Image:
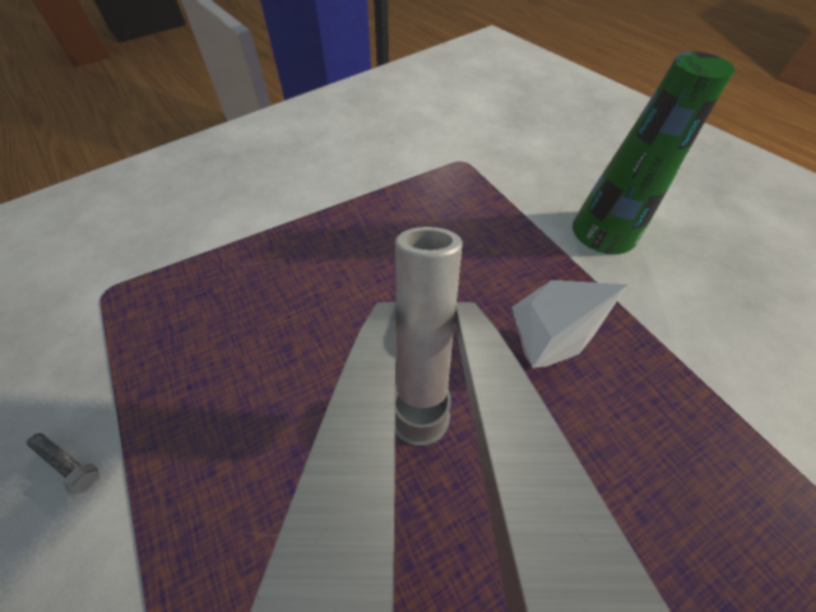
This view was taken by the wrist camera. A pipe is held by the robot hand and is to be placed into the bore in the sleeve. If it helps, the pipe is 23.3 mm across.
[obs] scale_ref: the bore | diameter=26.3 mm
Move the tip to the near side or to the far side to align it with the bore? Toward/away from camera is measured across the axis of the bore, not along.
far side
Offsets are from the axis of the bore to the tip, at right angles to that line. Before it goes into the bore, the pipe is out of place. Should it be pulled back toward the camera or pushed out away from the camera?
Pushed out
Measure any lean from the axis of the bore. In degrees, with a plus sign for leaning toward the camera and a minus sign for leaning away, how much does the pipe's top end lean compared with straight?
-21°
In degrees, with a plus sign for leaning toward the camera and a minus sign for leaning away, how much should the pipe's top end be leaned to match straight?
+21°
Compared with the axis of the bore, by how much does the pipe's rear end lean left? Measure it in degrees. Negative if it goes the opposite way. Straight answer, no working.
3
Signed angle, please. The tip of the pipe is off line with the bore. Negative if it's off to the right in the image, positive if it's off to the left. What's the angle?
-3°
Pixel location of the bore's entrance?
(421, 398)
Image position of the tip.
(421, 388)
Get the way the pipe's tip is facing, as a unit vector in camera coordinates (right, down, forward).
[0.01, 0.82, 0.58]
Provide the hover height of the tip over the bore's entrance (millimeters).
17
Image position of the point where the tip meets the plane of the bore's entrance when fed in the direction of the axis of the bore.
(420, 401)
